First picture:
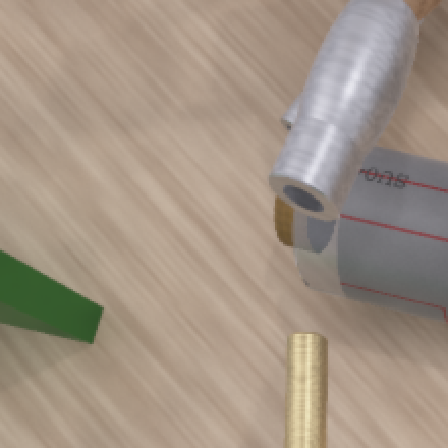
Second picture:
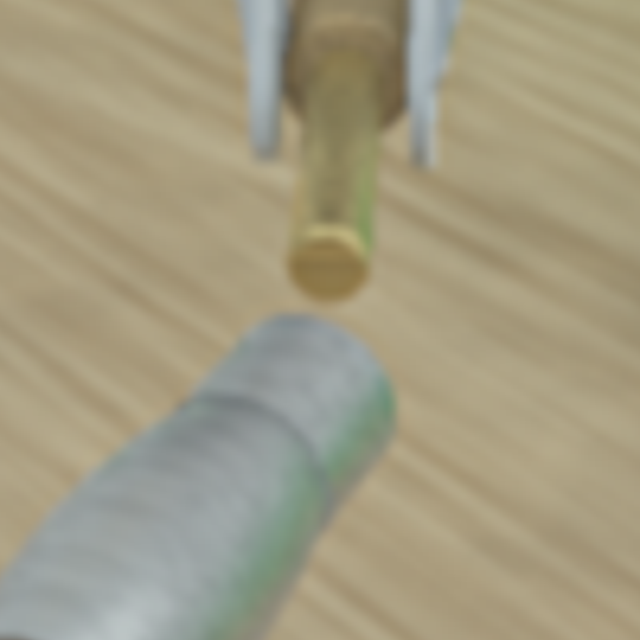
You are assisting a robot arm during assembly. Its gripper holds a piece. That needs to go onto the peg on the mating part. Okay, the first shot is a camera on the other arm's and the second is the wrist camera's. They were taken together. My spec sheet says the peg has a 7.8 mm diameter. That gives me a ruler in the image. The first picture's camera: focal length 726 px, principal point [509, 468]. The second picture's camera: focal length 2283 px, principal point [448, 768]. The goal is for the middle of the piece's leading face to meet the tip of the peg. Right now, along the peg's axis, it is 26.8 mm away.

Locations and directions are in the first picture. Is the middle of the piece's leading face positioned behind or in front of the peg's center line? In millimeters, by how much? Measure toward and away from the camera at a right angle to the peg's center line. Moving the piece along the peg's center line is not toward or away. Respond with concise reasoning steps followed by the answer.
The first picture: leading end at [303, 199], peg at [307, 337]
The second picture: leading end at [315, 393], peg at [328, 269]
Let g be the gap along the axis, d the offset away from the first picture's camera, and s the offset to the right in the first picture
s ≈ -1.3 mm
In the first picture it looks 26.4 mm out along the axis: 0.95 g - 0.31 d = 26.4
In the second picture it looks 9.8 mm out along the axis: 0.48 g + 0.81 d + 0.33 s = 9.8
Solving: g = 26.7 mm, d = -3.2 mm
=> in front, 3.2 mm
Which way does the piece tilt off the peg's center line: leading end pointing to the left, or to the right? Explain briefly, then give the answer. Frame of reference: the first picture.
Leading end at [303, 199]
30 mm back along its center line: [362, 70]
If it were straight, that would be at [306, 59]
The difference has a component of 57.1 px to the right
At about 5.18 px/mm, that's 57.1 / 5.18 = 11.0 mm
Its rear end leans asin(11.0 / 30) = 22° that way, so its leading end points to the left
=> left
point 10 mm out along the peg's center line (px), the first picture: [308, 287]
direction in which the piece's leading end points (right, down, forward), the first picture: [-0.36, 0.92, -0.16]
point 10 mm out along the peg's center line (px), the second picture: [322, 325]
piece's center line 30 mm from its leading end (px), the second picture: [135, 605]
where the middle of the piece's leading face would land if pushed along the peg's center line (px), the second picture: [332, 234]
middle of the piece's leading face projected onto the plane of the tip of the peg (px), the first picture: [300, 331]
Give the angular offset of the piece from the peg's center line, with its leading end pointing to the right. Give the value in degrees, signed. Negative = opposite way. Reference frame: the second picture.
+22
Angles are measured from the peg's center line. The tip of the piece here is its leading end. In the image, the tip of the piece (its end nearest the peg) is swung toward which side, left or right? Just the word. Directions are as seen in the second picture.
right
